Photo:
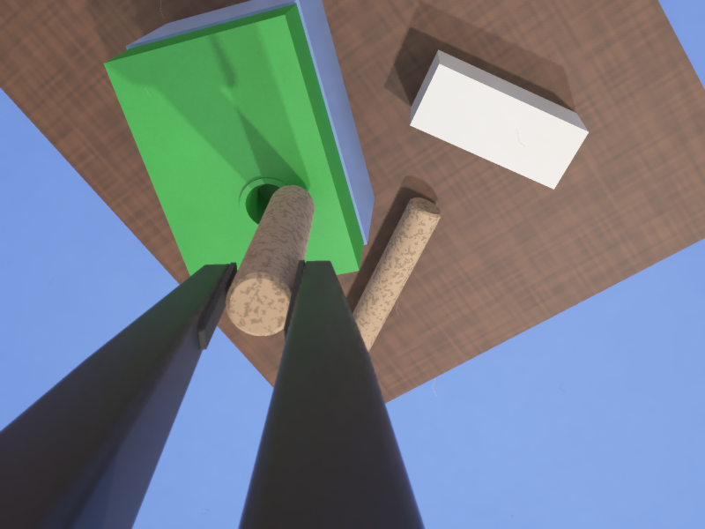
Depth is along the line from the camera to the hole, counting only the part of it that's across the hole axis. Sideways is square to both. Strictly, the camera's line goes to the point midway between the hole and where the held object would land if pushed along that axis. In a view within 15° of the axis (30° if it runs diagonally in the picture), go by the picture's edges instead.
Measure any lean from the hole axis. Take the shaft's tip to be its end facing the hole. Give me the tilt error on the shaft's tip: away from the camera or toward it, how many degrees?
Away from the camera, 10.1°
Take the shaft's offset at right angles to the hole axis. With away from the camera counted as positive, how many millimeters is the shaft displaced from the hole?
-6 mm
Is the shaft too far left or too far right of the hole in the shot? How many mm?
Right, 7 mm
